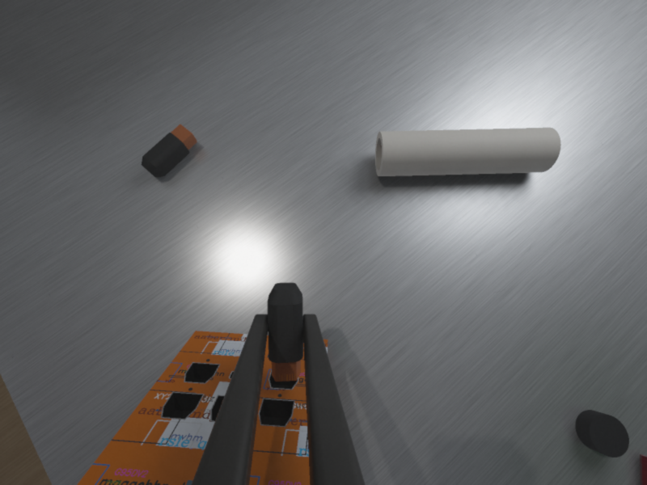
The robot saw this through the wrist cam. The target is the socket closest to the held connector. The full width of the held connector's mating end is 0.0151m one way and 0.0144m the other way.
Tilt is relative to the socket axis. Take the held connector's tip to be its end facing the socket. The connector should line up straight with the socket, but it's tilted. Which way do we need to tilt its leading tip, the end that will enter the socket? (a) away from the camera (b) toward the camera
a
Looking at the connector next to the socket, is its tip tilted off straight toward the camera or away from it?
Its tip is tilted off toward the camera.
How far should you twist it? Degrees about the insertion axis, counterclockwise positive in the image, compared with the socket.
-8
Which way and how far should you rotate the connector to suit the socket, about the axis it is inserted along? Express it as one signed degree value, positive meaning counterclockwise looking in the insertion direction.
-8°
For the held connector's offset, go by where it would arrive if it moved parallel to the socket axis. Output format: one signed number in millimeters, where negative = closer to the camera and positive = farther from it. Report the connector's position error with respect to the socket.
-7.5
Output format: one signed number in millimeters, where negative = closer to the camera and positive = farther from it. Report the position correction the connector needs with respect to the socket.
7.5
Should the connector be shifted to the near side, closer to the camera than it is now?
No
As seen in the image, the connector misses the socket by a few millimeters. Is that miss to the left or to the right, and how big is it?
To the right, 1.4 mm
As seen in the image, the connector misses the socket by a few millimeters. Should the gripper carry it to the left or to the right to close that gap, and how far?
To the left, 1.4 mm
